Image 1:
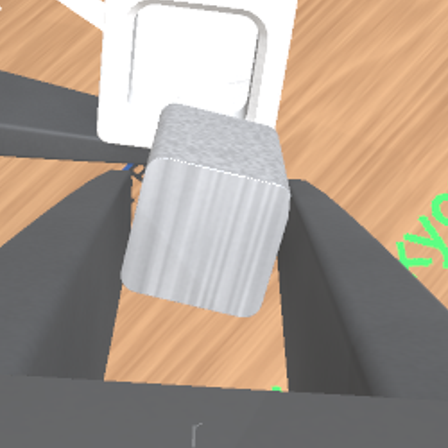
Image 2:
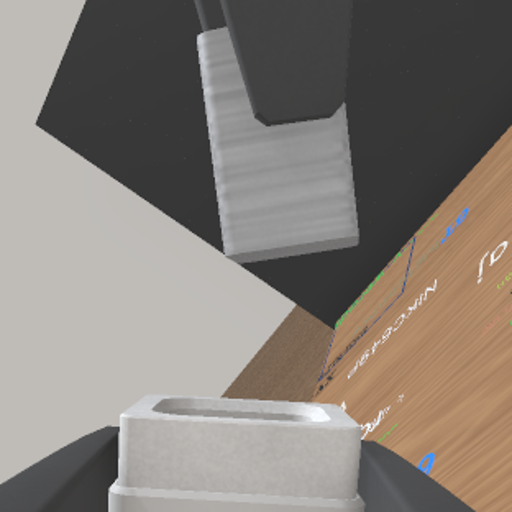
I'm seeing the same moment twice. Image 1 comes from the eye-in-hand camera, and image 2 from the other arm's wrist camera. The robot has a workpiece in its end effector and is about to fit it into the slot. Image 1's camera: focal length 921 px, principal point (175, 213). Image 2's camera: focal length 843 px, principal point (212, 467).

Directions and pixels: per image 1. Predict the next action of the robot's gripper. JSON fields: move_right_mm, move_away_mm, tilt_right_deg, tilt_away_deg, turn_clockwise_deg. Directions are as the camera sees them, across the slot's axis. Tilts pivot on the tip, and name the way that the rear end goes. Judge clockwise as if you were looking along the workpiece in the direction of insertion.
{"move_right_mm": -6.3, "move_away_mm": -8.4, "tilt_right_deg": 0, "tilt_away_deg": 11, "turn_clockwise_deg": -7}
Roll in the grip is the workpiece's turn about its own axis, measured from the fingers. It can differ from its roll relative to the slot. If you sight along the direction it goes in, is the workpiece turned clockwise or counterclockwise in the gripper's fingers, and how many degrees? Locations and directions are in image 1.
Clockwise, 11 degrees
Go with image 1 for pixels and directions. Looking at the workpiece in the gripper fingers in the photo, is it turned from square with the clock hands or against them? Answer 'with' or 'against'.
with
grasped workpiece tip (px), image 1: (208, 171)
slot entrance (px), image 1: (191, 72)
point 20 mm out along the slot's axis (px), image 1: (185, 109)
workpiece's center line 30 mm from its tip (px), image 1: (205, 223)
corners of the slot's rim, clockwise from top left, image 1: (134, 4), (262, 20), (244, 136), (124, 121)
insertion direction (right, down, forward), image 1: [0.08, -0.51, 0.86]
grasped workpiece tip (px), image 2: (294, 250)
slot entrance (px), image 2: (241, 408)
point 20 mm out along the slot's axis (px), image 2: (247, 301)
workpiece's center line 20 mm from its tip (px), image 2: (281, 141)
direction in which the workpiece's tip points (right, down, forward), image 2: [0.13, 0.98, 0.16]
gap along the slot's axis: 30.0 mm
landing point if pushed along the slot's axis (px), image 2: (284, 407)
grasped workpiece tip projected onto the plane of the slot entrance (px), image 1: (214, 109)
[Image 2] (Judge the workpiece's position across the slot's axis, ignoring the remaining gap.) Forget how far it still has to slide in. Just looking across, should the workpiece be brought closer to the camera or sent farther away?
closer
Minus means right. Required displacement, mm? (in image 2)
8.2 mm
